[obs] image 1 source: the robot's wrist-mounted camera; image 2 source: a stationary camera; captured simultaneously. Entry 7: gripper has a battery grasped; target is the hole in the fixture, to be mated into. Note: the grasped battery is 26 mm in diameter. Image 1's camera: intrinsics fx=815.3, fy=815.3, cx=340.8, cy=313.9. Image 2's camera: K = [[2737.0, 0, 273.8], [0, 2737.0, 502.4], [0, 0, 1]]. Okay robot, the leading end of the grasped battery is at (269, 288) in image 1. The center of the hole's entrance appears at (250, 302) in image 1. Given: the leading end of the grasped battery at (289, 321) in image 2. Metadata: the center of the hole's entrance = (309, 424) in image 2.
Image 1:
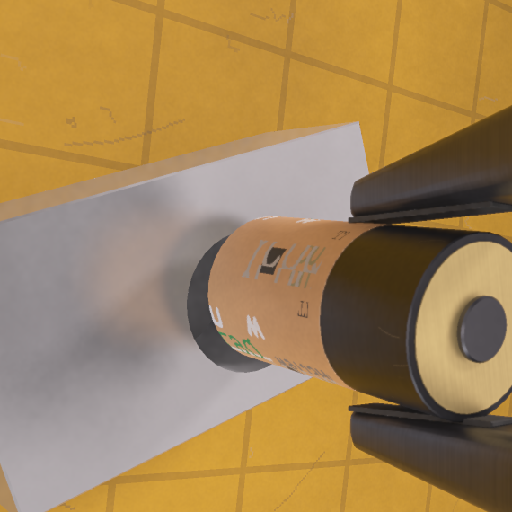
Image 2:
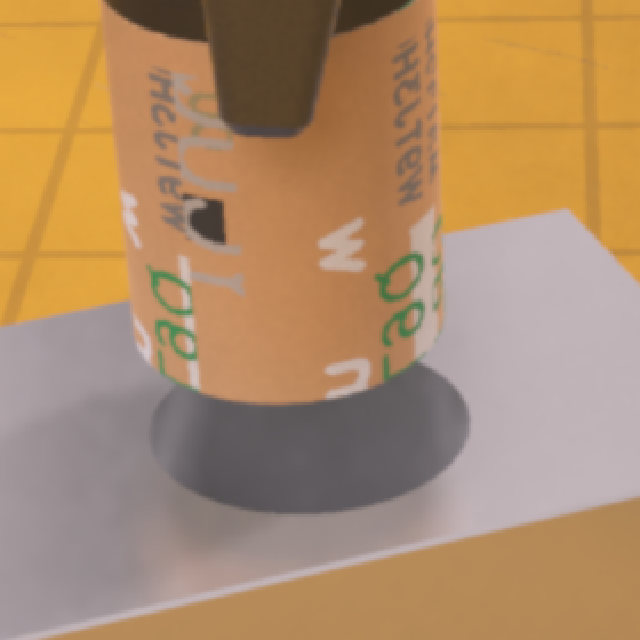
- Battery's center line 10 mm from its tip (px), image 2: (282, 217)
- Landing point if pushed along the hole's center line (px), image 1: (245, 284)
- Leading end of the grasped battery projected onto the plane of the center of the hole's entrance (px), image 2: (293, 404)
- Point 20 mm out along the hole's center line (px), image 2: (298, 213)
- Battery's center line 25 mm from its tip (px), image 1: (358, 305)
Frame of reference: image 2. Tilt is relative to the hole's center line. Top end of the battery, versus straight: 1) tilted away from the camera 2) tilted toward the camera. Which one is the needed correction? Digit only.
1
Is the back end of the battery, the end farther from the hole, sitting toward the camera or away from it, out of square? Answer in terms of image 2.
Toward the camera
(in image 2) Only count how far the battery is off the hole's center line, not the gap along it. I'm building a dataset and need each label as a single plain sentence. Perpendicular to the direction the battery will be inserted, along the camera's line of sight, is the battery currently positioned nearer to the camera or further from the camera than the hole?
It is positioned further from the camera.
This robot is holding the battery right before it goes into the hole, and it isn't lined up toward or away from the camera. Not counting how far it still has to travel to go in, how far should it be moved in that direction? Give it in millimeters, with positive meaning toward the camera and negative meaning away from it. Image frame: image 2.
+3.3 mm
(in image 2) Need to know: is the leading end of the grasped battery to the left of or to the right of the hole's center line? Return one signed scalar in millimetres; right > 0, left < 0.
-1.2
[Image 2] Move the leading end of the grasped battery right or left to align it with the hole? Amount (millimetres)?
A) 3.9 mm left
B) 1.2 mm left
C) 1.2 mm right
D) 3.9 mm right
C
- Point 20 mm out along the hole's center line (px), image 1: (314, 312)
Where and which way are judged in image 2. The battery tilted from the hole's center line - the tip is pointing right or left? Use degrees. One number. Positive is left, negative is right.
-1
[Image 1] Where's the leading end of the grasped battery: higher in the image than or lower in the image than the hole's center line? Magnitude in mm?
3.1 mm higher
